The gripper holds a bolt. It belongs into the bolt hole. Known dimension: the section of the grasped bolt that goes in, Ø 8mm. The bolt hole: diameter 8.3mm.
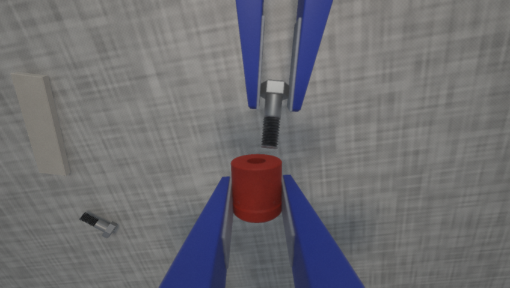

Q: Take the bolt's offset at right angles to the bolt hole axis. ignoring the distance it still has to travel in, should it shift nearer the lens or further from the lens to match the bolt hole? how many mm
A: nearer the lens, 5.8 mm
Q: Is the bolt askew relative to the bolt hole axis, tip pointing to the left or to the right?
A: left
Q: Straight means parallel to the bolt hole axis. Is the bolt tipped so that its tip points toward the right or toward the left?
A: Its tip points toward the left.
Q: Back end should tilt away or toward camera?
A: toward
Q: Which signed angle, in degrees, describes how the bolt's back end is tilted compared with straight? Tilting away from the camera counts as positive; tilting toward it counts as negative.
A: +19.2°
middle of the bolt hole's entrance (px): [256, 160]
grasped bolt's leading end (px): [269, 147]
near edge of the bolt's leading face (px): [269, 147]
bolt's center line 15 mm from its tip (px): [272, 115]
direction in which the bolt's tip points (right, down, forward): [-0.10, 0.99, -0.09]
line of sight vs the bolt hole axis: 72.5°
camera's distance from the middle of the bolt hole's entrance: 10.8 cm
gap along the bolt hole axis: 4.1 mm
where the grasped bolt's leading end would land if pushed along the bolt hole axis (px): [269, 156]
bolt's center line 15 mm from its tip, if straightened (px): [269, 114]
